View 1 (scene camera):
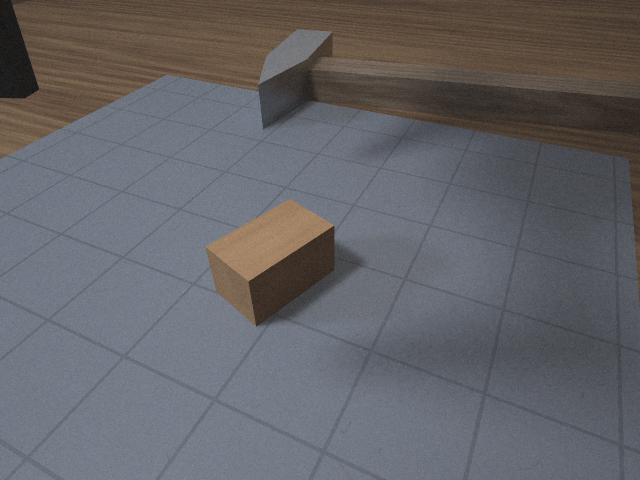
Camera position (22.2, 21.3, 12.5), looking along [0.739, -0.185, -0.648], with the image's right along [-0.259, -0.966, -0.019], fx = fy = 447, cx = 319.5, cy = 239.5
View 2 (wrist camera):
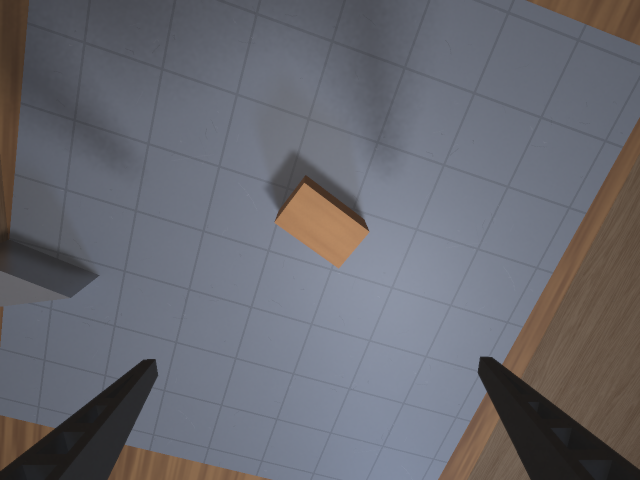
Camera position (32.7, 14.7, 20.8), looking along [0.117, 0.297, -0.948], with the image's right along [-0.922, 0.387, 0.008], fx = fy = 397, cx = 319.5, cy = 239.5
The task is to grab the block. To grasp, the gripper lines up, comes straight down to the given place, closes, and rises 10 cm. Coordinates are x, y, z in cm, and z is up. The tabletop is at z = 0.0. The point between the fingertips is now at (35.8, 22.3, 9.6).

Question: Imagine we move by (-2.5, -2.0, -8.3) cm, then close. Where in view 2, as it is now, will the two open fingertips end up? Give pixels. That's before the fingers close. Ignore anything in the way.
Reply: (241, 219) and (452, 217)

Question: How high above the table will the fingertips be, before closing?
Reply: 1.3 cm

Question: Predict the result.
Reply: It's held firmly, and lifts cleanly.
